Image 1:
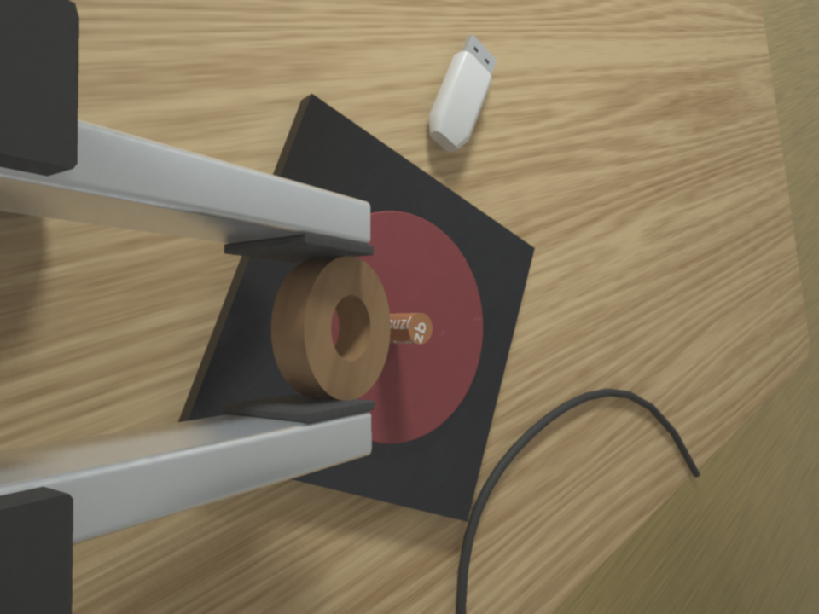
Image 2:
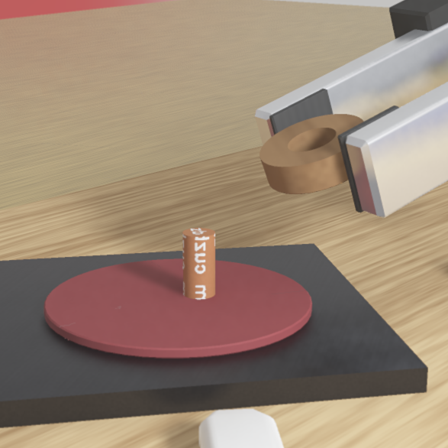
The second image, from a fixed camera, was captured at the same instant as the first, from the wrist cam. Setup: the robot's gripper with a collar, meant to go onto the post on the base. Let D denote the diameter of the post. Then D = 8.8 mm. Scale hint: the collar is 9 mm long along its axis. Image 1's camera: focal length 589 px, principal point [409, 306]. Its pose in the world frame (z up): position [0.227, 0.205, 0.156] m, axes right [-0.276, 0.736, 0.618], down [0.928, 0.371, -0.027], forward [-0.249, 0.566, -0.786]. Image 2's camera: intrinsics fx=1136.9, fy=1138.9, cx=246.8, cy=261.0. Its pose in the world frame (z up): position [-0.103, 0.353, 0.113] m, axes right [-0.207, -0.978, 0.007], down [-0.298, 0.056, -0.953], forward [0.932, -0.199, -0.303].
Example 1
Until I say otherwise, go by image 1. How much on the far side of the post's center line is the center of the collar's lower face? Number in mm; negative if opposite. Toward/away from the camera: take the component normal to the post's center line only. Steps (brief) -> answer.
Image 1: leading end at [319, 327], post at [420, 328]
Image 2: leading end at [320, 167], post at [198, 232]
Let g be the gap along the axis, d the offset away from image 1's camera, and s the offset downward in image 1
s ≈ -0.1 mm
In image 1 it looks -22.6 mm out along the axis: 0.63 g + 0.77 d = -22.6
In image 2 it looks 18.5 mm out along the axis: 0.96 g - 0.14 d + 0.24 s = 18.5
Solving: g = 13.4 mm, d = -40.3 mm
Answer: -40.3
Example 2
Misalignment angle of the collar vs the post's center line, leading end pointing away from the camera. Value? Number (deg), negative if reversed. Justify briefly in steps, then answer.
Leading end at [319, 327]
10 mm back along its center line: [355, 328]
If it were straight, that would be at [343, 327]
The difference has a component of 14.4 px away from the camera
At about 4.0 px/mm, that's 14.4 / 4.0 = 3.6 mm
Its back end leans asin(3.6 / 10) = 21° that way, so its leading end points toward the camera
Answer: -21
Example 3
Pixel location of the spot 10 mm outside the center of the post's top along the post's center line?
[444, 328]
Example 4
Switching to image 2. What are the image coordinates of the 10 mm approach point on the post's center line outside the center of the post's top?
[198, 196]
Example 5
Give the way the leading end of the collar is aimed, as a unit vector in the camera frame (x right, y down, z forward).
[0.30, 0.83, 0.46]
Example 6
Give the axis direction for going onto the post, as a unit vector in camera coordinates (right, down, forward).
[-0.01, 0.95, 0.30]
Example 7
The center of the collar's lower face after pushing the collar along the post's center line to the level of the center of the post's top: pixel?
[319, 212]
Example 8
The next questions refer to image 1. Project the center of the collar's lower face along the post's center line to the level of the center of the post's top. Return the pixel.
[291, 327]
